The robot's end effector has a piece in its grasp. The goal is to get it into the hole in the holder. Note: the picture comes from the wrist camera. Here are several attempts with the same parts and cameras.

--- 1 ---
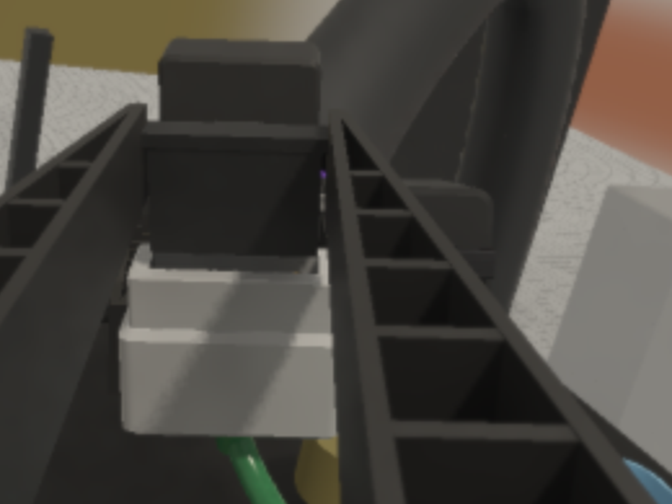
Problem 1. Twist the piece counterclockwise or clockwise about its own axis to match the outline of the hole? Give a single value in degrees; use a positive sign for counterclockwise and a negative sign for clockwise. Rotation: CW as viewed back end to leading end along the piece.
0
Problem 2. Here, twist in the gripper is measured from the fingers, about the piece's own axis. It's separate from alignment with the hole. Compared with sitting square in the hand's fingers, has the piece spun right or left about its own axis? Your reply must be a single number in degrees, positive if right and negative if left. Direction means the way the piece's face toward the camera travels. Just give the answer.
0
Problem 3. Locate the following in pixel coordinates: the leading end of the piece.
(235, 247)
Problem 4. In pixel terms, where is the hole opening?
(235, 262)

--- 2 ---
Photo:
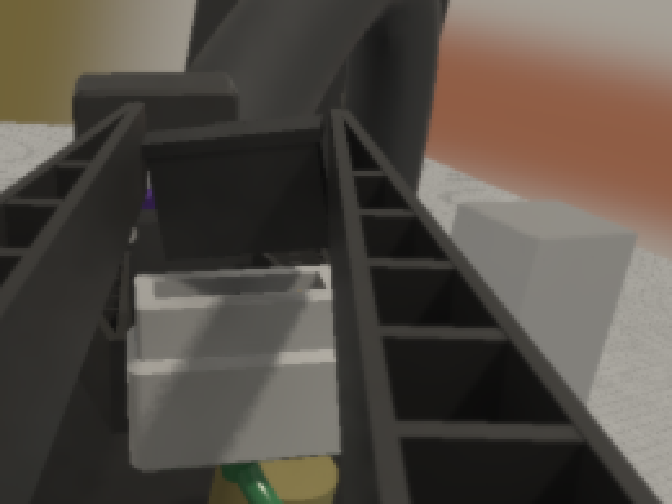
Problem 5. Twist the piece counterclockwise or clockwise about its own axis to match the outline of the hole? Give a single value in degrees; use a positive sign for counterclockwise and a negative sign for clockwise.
16
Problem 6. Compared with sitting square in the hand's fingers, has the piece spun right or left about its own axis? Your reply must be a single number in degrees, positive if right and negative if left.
-6
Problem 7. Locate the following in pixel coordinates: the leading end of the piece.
(250, 247)
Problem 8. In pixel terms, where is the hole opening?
(239, 284)

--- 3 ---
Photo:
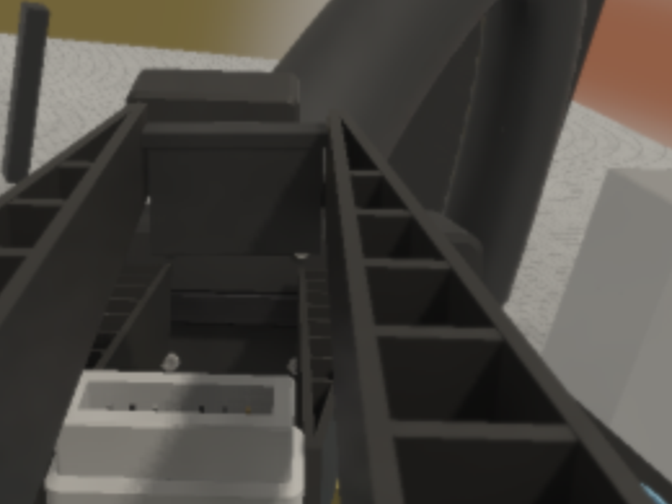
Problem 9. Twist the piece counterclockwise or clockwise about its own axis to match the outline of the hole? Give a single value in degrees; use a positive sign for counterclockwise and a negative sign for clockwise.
-4
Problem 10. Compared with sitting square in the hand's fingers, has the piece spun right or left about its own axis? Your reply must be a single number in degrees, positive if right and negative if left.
4
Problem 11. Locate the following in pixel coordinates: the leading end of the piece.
(236, 249)
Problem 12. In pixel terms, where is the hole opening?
(178, 397)

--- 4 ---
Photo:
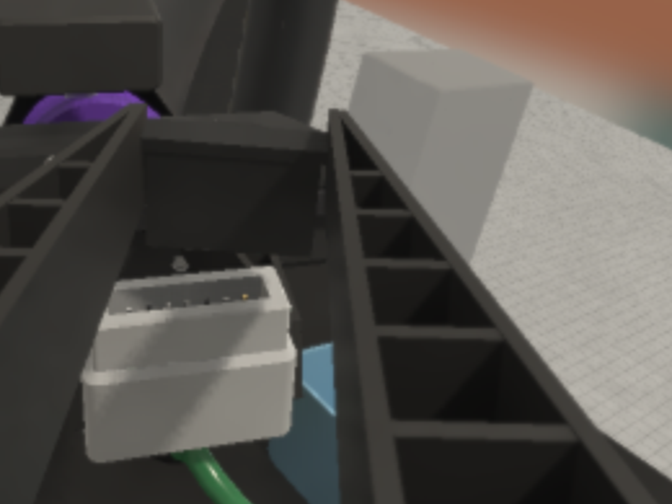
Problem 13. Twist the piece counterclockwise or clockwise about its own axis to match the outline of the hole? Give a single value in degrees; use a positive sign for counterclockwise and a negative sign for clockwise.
16
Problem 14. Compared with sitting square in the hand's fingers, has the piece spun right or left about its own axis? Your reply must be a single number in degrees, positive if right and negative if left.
0
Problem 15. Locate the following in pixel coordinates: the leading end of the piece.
(230, 242)
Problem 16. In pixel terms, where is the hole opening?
(188, 294)

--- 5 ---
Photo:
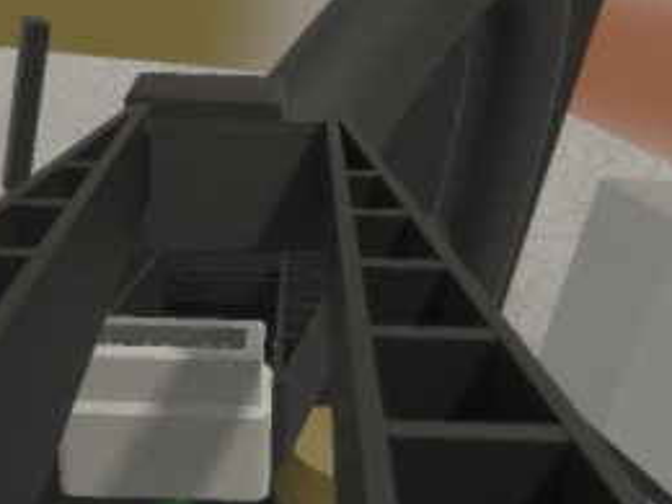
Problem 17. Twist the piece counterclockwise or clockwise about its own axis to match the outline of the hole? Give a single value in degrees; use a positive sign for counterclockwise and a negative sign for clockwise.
-9
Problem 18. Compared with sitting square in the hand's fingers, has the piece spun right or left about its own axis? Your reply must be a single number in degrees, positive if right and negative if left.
9
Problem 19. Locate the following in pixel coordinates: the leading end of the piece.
(235, 250)
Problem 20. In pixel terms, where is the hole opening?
(166, 336)

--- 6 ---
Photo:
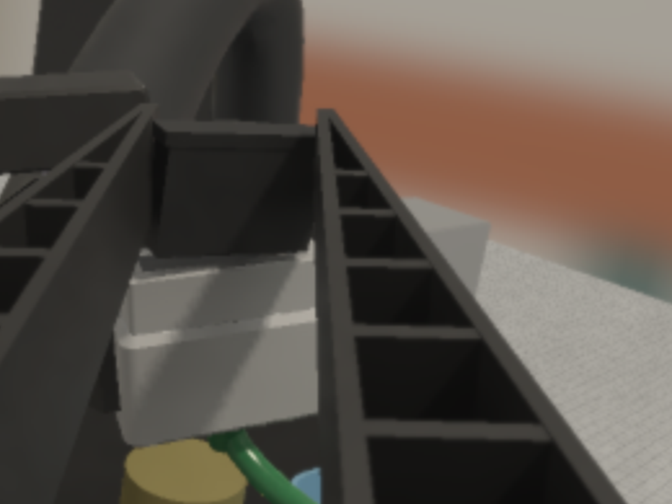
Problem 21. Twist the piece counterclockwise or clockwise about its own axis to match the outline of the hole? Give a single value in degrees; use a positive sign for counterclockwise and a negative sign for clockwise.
-8
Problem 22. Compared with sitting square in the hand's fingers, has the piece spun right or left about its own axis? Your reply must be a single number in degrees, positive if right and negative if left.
29
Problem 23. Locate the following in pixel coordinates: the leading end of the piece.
(227, 248)
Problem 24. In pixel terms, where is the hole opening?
(222, 253)

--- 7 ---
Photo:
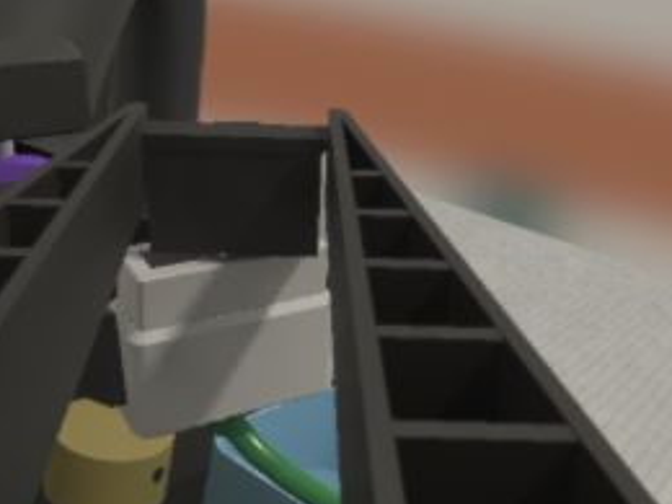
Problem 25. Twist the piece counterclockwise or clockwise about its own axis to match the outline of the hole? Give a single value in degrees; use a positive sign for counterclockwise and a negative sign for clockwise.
27
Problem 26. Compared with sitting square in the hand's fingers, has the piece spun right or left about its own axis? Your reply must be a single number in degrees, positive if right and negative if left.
0
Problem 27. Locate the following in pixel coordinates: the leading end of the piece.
(235, 247)
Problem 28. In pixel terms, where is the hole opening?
(223, 245)

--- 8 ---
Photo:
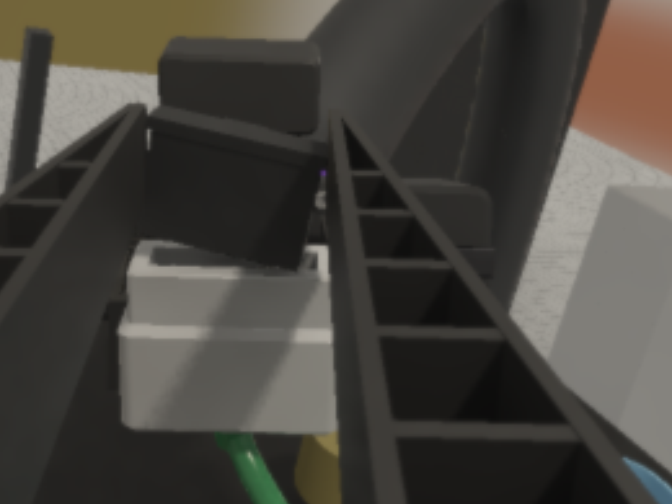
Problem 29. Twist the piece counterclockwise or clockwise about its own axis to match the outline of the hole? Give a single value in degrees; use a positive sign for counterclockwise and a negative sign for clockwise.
9
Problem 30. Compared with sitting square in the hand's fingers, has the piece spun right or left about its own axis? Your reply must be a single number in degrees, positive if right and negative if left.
-9
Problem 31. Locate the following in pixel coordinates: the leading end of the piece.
(220, 246)
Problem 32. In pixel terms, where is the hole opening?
(234, 258)
